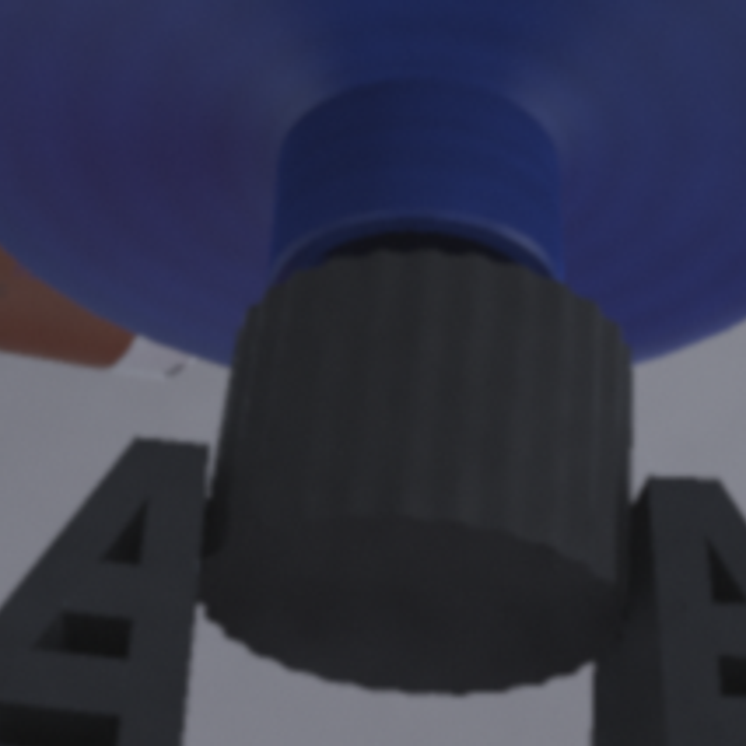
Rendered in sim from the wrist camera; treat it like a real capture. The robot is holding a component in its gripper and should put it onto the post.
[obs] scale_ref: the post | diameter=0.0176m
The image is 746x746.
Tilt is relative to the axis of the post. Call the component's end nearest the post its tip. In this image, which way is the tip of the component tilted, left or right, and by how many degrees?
Right, 4 degrees
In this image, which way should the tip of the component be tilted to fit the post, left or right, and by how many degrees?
Left, 4 degrees
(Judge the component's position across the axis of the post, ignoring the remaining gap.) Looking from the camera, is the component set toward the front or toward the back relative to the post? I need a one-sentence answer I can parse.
It is set toward the front.
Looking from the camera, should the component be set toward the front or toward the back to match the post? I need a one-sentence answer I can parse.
It should be set toward the back.
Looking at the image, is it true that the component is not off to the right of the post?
No
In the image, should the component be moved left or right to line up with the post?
Left
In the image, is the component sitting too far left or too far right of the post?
Right
